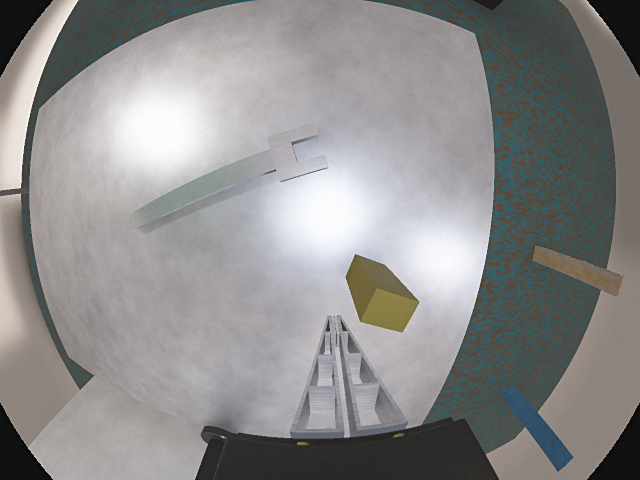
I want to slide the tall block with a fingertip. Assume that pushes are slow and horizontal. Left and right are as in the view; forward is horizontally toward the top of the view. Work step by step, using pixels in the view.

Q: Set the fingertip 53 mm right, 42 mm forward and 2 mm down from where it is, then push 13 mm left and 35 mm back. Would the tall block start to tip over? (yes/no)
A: Center of mass: [375, 287]
Path: [408, 266] to [386, 310]
The push is 85 mm up, and the edge of the base is 14 mm past the center of mass.
Tipping takes table friction over about 0.2, and most tables have more.
Answer: yes
